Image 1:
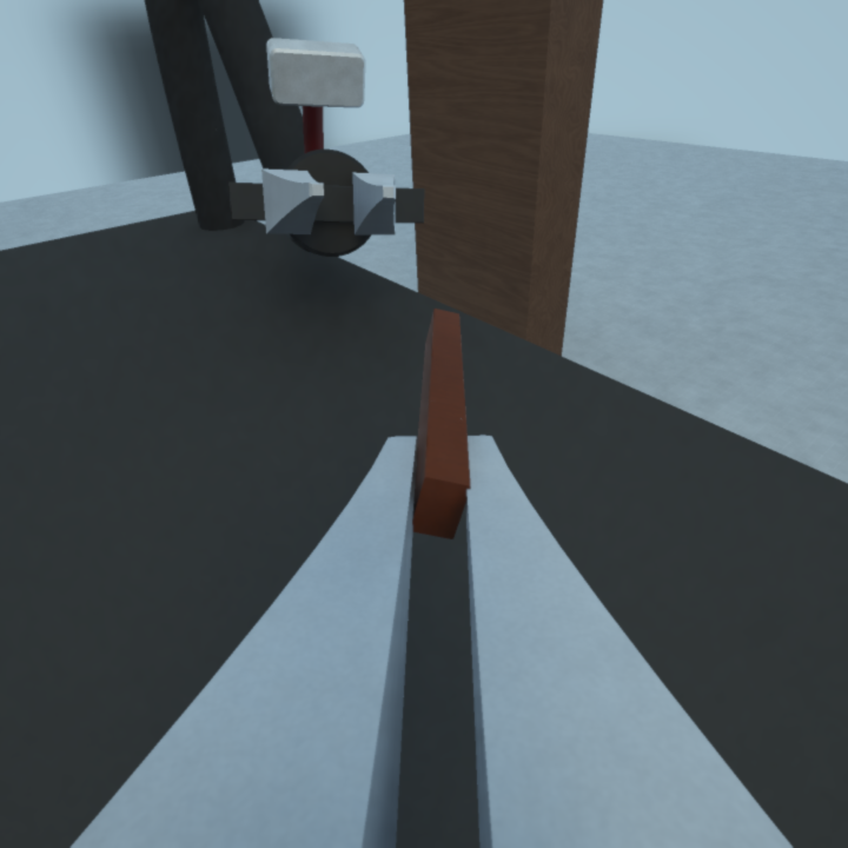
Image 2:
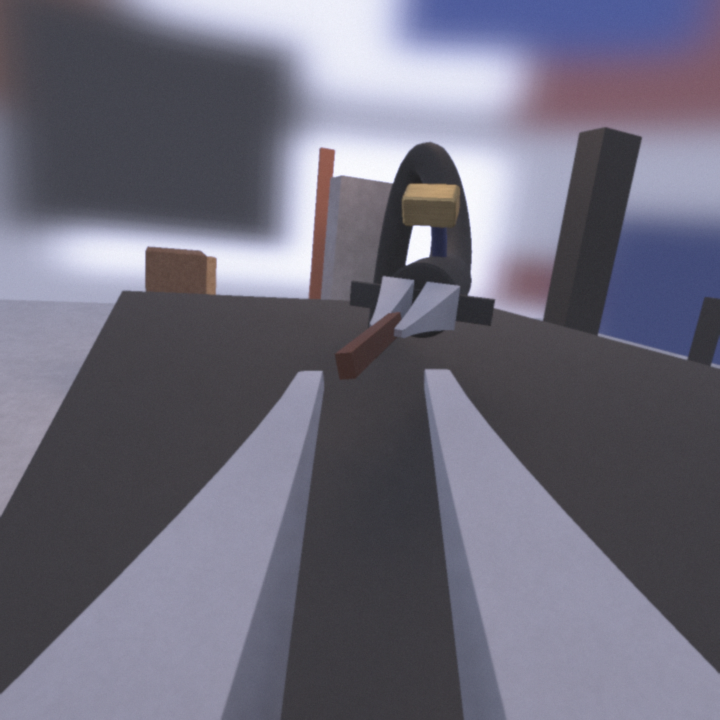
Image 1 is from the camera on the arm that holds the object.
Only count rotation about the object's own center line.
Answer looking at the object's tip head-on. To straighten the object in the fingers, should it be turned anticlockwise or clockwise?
clockwise
